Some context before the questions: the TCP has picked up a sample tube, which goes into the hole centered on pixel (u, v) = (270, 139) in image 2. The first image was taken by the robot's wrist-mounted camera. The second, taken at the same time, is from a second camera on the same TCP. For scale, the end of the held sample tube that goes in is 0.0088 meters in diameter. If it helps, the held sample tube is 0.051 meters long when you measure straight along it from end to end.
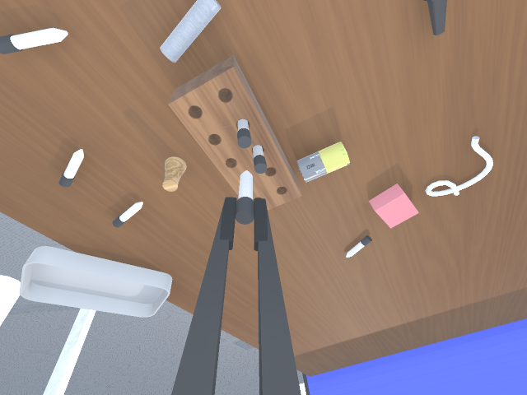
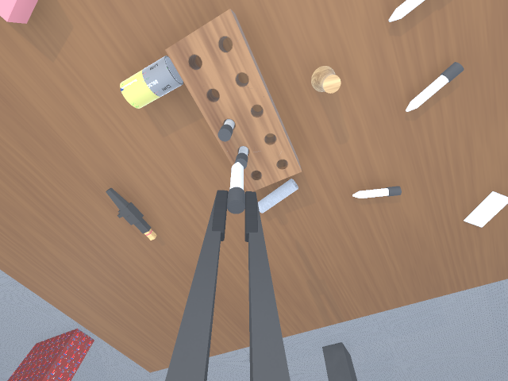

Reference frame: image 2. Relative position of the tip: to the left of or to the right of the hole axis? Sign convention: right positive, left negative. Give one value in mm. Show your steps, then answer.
Tip at x=237, y=163, hole at x=270, y=139
Gap along the axis ≈ 51.3 mm
Pushed straight in, it lands at x=243, y=140
Its miss has a component of 26.9 px left
Scale that way ≈ 1.09 px/mm
Offset = 26.9 / 1.09 = 24.7 mm
Answer: -24.7
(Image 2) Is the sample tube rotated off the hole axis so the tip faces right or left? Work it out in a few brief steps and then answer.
Tip at x=237, y=163
50 mm back along its center line: x=236, y=205
If it were straight, that would be at x=229, y=199
The difference has a component of 7.0 px right
At about 1.73 px/mm, that's 7.0 / 1.73 = 4.0 mm
Its back end leans asin(4.0 / 50) = 5° that way, so its tip points left
Answer: Left
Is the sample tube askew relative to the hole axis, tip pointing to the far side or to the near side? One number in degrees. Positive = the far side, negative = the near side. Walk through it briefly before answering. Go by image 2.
If it were straight, the sample tube would be seen about 25° from end-on
It's seen about 30° from end-on
Its back end leans 30 - 25 = 5° to the far side, so its tip points to the near side
Answer: -5
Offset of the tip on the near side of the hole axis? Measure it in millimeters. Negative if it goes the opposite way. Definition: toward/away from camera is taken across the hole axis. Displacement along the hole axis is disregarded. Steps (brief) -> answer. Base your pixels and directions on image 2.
Image 2: tip at x=237, y=163, hole at x=270, y=139
Image 1: tip at x=246, y=171, hole at x=214, y=139
Let g be the gap along the axis, d the offset away from image 2's camera, and s the offset to the right in image 2
s ≈ -24.8 mm
In image 2 it looks 15.8 mm out along the axis: 0.32 g + 0.93 d + 0.16 s = 15.8
In image 1 it looks 19.7 mm out along the axis: 0.48 g - 0.87 d + 0.08 s = 19.7
Solving: g = 51.6 mm, d = 3.5 mm
Answer: -3.5
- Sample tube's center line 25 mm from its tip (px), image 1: x=245, y=191
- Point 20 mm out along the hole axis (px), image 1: x=213, y=152
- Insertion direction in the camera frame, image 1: [-0.10, -0.66, 0.75]
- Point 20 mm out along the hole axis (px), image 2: x=270, y=147
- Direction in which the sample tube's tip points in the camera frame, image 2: [-0.03, -0.59, 0.81]
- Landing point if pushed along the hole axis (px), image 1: x=243, y=137
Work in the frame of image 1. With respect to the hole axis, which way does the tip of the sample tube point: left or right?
Right
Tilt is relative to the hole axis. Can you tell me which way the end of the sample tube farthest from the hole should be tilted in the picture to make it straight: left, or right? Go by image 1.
Right
